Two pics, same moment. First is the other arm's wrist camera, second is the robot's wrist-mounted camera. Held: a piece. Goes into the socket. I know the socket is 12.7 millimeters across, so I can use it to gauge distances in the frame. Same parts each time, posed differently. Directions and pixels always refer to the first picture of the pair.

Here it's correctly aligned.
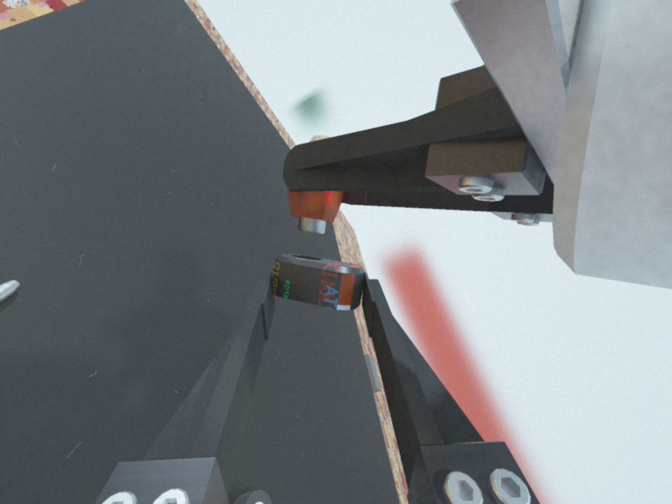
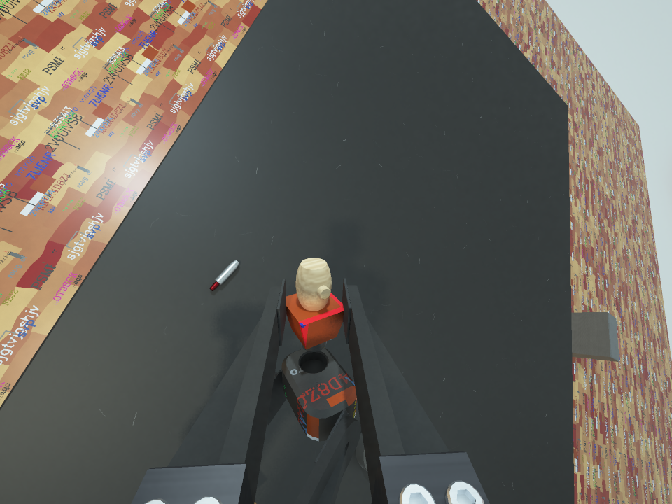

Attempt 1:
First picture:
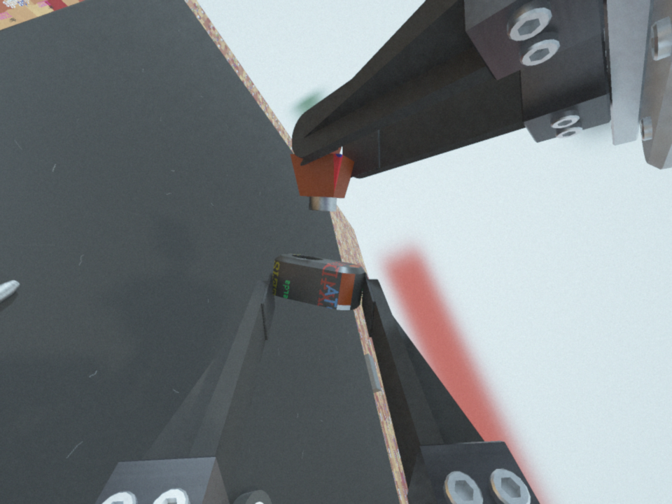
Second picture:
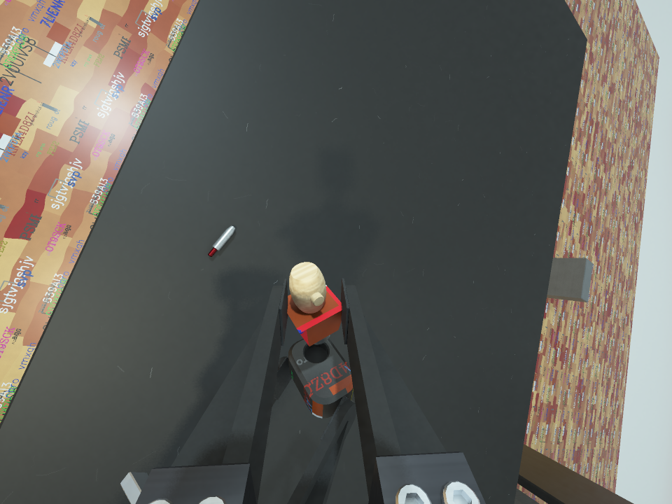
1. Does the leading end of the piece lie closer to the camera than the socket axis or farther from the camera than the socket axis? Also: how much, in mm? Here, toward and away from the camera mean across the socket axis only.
Closer, 3 mm
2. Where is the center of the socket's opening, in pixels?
(307, 257)
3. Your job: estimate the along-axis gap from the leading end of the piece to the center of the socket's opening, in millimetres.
21 mm

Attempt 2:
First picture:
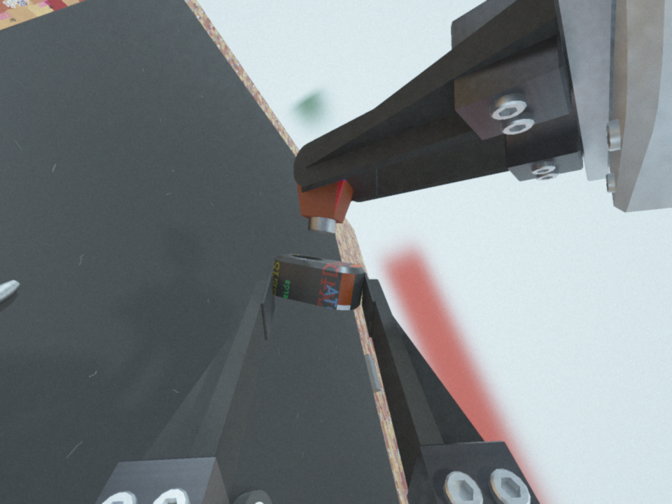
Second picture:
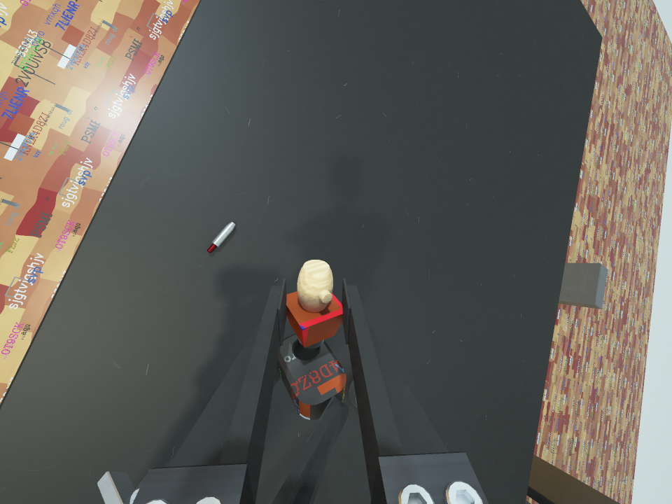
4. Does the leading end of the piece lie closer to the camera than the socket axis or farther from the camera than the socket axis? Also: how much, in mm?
Closer, 1 mm
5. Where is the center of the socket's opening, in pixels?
(307, 257)
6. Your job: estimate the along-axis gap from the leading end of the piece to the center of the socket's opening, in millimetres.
12 mm

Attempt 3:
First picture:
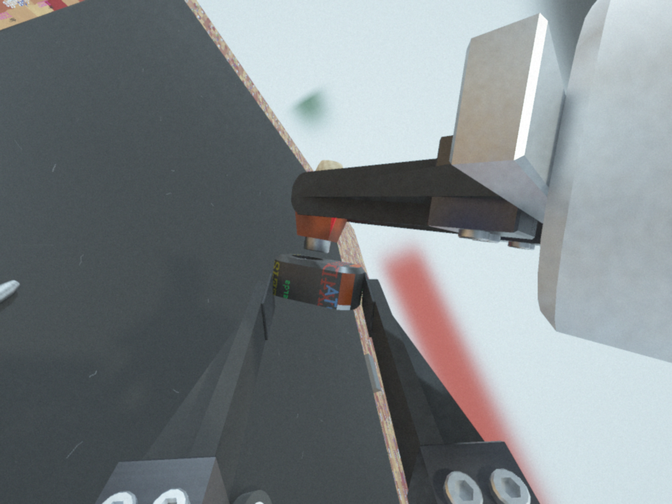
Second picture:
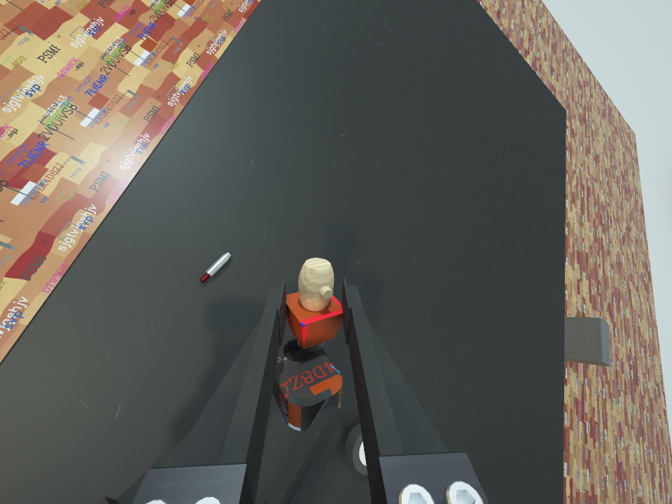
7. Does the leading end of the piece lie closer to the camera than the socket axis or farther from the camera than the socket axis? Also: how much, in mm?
Farther, 4 mm
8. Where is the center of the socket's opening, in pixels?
(307, 257)
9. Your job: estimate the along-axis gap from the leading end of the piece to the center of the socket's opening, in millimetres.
3 mm

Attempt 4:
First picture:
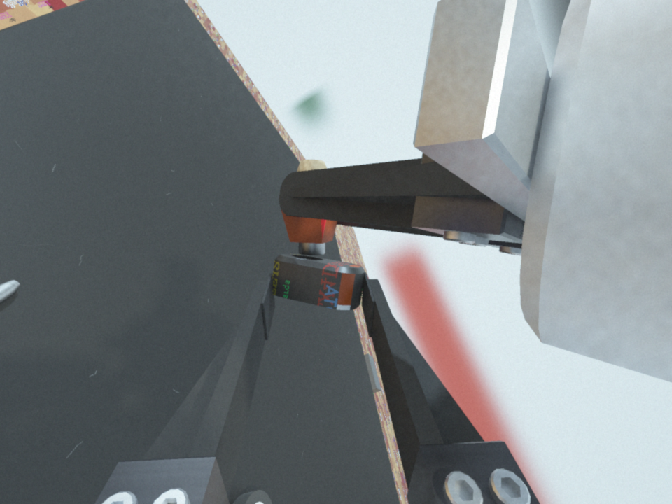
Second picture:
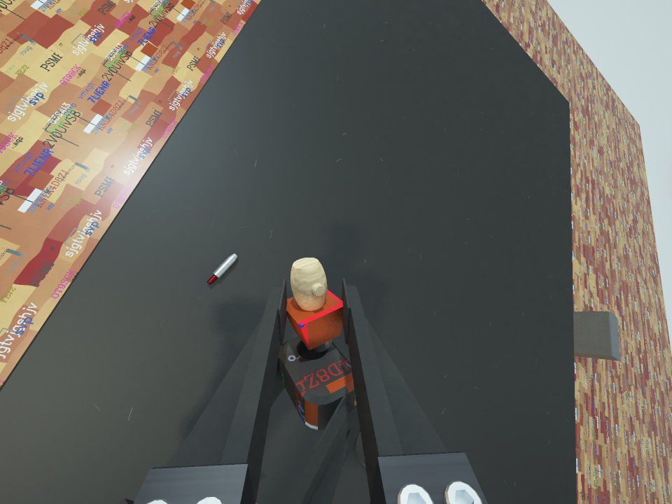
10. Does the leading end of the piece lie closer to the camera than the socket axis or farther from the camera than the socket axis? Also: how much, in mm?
Farther, 2 mm
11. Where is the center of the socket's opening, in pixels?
(307, 257)
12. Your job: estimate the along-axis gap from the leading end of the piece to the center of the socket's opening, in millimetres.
2 mm

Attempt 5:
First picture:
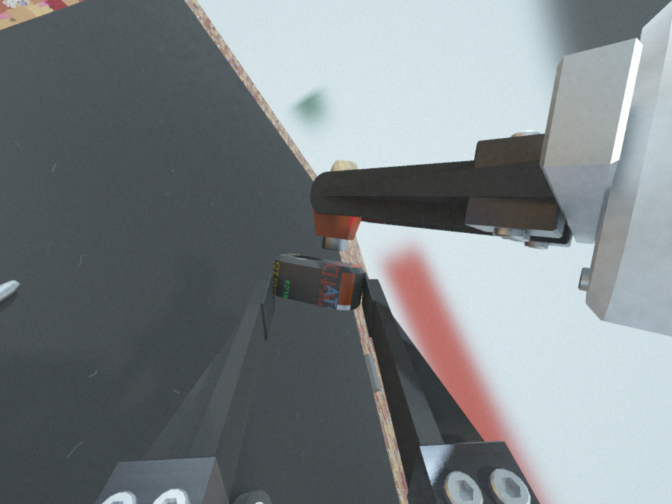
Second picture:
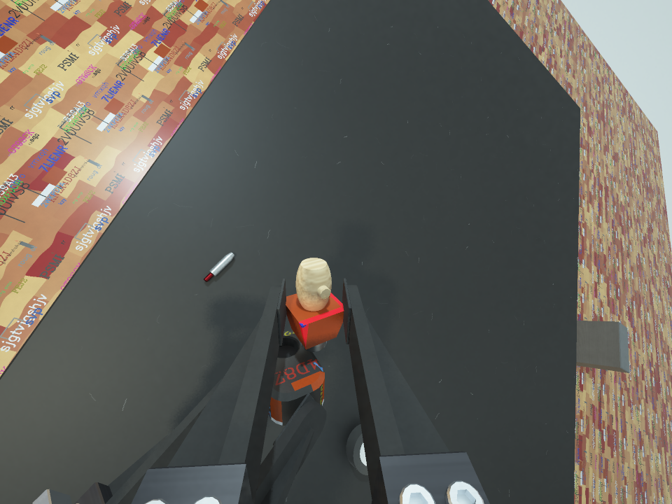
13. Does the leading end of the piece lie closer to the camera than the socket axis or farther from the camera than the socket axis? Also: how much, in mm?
Farther, 7 mm
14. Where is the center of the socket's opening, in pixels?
(307, 257)
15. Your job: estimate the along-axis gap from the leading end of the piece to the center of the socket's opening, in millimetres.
5 mm
